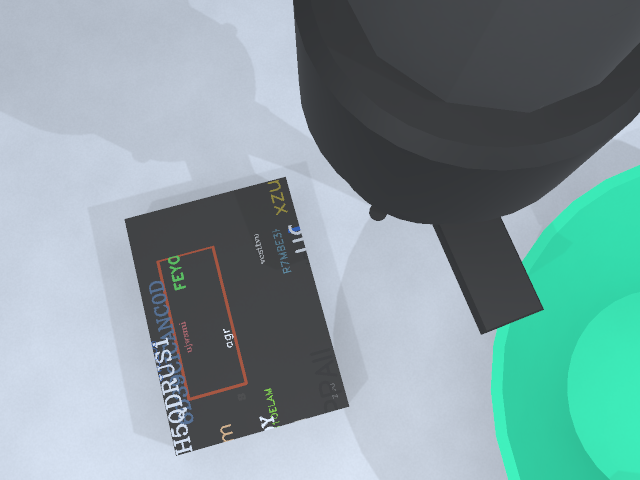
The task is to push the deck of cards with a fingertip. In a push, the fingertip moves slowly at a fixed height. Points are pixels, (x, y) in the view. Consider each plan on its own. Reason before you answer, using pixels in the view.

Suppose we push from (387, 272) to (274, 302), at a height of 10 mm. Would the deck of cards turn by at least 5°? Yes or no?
Center of mass: (236, 312)
Looking along the push, its line passes 1 mm left of the center of mass.
That leaves almost no lever to turn it.
Answer: No

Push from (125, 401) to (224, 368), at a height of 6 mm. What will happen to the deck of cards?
Center of mass: (236, 312)
Looking along the push, its line passes 18 mm right of the center of mass.
Pushing on the right turns it counterclockwise.
Answer: It slides, and turns counterclockwise by about 20° (seen from above).

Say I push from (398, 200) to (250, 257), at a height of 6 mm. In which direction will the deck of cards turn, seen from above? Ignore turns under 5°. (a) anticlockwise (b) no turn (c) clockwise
Center of mass: (236, 312)
Looking along the push, its line passes 18 mm right of the center of mass.
Pushing on the right turns it counterclockwise.
Answer: a

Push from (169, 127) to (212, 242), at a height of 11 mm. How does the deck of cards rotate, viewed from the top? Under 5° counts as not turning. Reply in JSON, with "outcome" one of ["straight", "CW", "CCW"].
Center of mass: (236, 312)
Looking along the push, its line passes 1 mm left of the center of mass.
That leaves almost no lever to turn it.
Answer: {"outcome": "straight"}

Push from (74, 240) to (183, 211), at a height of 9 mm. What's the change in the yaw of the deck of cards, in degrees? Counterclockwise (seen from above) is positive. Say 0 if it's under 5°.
Center of mass: (236, 312)
Looking along the push, its line passes 43 mm left of the center of mass.
Pushing on the left turns it clockwise.
Answer: -19

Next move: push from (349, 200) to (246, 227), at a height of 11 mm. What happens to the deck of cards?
Center of mass: (236, 312)
Looking along the push, its line passes 30 mm right of the center of mass.
Pushing on the right turns it counterclockwise.
Answer: It slides, and turns counterclockwise by about 20° (seen from above).
